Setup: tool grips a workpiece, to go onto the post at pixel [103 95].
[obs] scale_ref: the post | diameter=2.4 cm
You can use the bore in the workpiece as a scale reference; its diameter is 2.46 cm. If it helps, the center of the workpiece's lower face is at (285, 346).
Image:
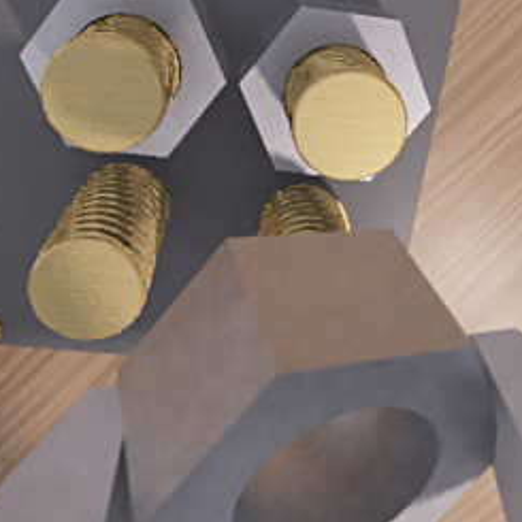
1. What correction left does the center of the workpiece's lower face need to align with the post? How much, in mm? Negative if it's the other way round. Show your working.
Leading end at (285, 346), post at (103, 95)
Gap along the axis ≈ 43.6 mm
Pushed straight on, it lands at (274, 208)
Its miss has a component of 193.2 px right
Scale that way ≈ 5.24 px/mm
Offset = 193.2 / 5.24 = 36.9 mm
Answer: 36.9
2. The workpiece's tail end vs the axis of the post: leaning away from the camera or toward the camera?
Away
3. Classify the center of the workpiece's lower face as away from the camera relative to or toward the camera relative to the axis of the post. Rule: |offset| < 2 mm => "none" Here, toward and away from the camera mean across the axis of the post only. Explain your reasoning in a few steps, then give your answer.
Leading end at (285, 346), post at (103, 95)
Gap along the axis ≈ 43.6 mm
Pushed straight on, it lands at (274, 208)
Its miss has a component of 72.2 px away from the camera
Scale that way ≈ 4.89 px/mm
Offset = 72.2 / 4.89 = 14.8 mm
Answer: Away
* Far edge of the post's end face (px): (91, 149)
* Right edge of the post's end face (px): (160, 109)
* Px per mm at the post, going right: 5.5
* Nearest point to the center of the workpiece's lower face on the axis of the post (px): (26, 190)
